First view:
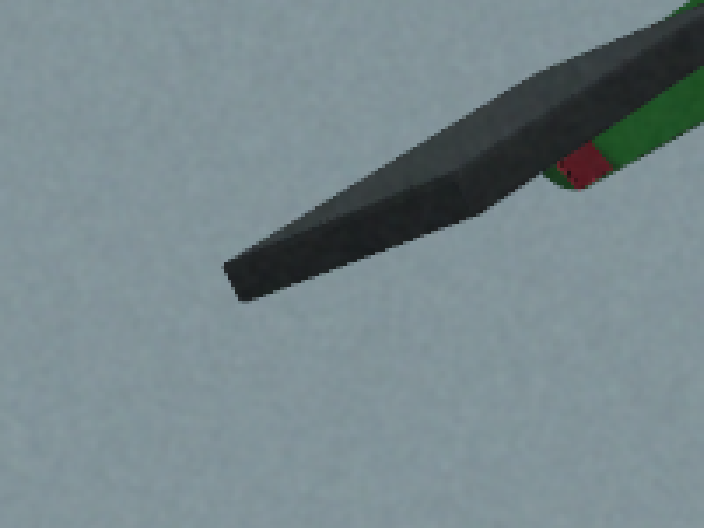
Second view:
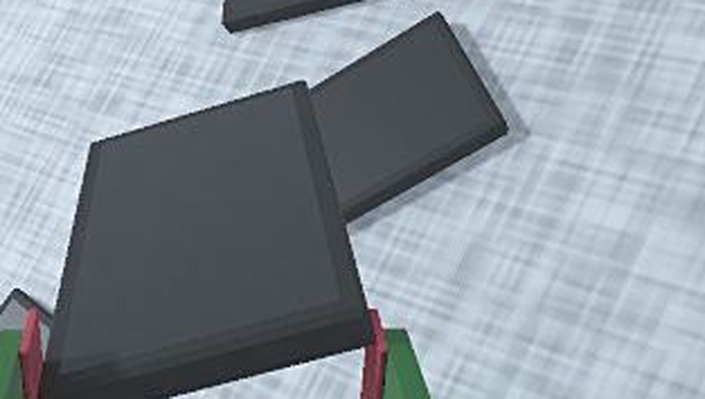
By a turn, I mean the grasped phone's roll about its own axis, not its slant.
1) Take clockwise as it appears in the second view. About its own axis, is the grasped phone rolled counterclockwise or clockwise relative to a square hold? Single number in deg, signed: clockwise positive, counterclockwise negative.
-17
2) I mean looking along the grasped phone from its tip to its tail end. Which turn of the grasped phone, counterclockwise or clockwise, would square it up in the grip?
Counterclockwise
